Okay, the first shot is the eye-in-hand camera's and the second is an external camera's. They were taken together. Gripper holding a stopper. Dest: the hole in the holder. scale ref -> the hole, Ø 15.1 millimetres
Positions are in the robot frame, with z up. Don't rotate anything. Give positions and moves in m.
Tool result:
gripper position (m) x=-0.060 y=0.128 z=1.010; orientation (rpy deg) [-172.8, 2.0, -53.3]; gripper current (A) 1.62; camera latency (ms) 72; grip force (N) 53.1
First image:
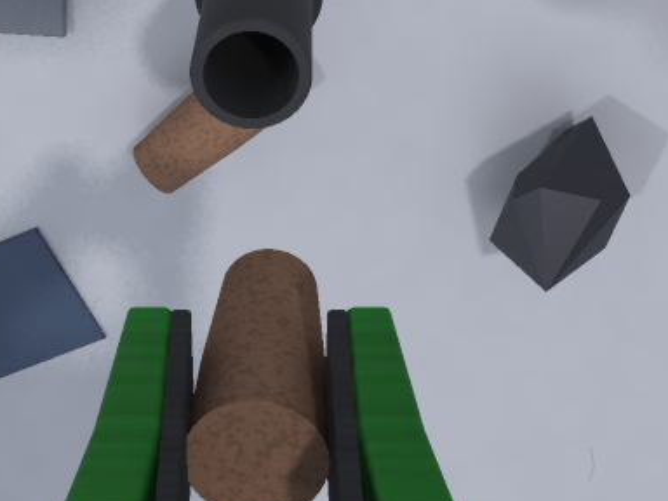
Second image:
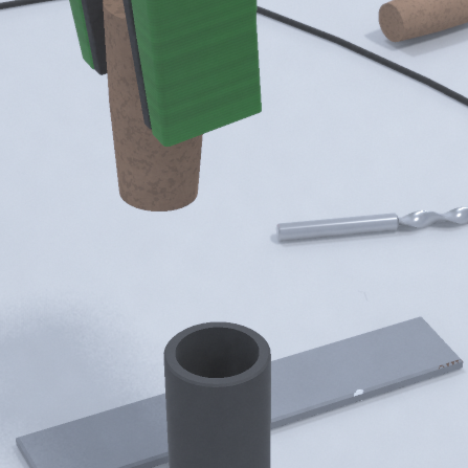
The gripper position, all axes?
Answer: x=-0.060 y=0.128 z=1.010
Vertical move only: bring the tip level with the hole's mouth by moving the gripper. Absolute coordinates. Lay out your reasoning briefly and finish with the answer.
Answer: Now at x=-0.060 y=0.128 z=1.010
Move by x=0.000 y=0.000 z=-0.040
x: -0.060 + 0.000 = -0.060
y: 0.128 + 0.000 = 0.128
z: 1.010 - 0.040 = 0.970
Answer: x=-0.060 y=0.128 z=0.970
